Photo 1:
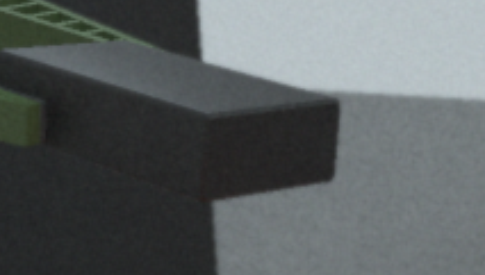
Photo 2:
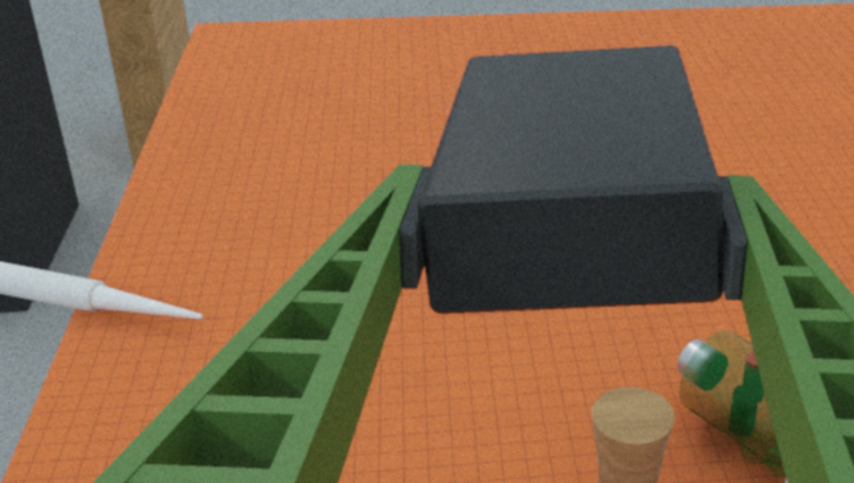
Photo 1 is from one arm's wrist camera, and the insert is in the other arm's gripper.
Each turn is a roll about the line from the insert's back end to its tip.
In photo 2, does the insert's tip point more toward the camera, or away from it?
Away
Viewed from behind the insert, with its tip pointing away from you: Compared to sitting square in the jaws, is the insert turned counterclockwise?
Yes
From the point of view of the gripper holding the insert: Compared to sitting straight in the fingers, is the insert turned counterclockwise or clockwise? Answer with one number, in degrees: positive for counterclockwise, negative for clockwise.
5
